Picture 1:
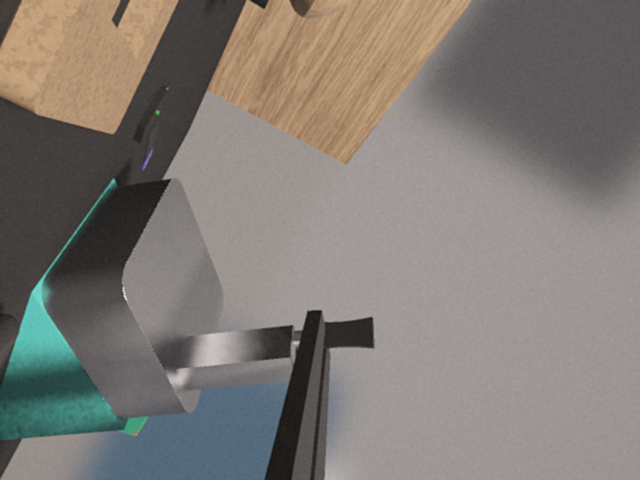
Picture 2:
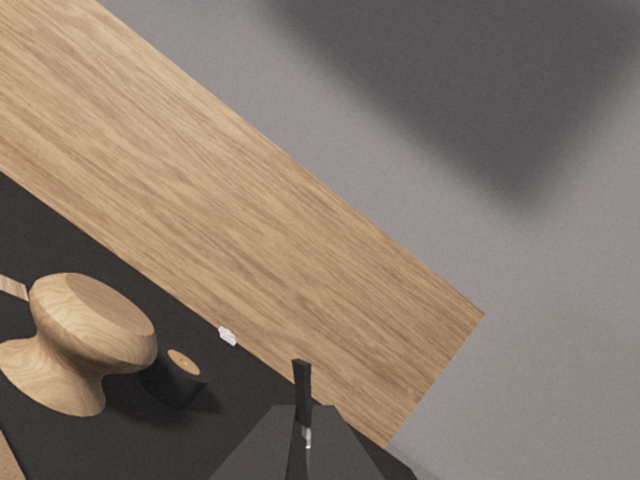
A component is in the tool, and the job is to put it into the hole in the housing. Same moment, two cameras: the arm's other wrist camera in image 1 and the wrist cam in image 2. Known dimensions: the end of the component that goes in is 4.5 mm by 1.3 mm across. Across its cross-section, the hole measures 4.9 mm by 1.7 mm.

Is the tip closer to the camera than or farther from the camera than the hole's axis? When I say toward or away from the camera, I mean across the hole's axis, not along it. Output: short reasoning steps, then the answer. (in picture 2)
Picture 2: tip at [306, 437], hole at [322, 438]
Picture 1: tip at [293, 337], hole at [296, 352]
Let g be the gap along the axis, d the offset away from picture 2's camera, and s the offset to the right in picture 2
s ≈ -5.4 mm
In picture 2 it looks 0.6 mm out along the axis: 0.95 g + 0.3 d = 0.6
In picture 1 it looks -4.6 mm across the axis (down is positive): -0.75 d + 0.66 s = -4.6
Solving: g = 0.2 mm, d = 1.4 mm
Answer: farther

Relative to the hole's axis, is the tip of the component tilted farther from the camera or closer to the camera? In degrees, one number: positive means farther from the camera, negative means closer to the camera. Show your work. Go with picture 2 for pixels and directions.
Tip at [306, 437]
20 mm back along its center line: [302, 376]
If it were straight, that would be at [303, 375]
The difference has a component of 1.0 px closer to the camera
At about 0.62 px/mm, that's 1.0 / 0.62 = 1.6 mm
Its back end leans asin(1.6 / 20) = 5° that way, so its tip points farther from the camera
Answer: 5

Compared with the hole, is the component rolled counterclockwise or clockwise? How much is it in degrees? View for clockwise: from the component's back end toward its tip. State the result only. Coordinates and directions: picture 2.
counterclockwise, 29 deg
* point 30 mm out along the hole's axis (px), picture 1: [391, 342]
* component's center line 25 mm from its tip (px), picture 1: [373, 332]
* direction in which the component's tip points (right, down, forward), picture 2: [0.07, 1.00, 0.03]
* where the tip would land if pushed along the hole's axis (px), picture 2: [306, 438]
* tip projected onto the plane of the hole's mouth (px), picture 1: [292, 337]

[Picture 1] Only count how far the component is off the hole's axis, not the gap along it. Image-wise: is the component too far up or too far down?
Too far up

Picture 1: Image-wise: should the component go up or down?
Down
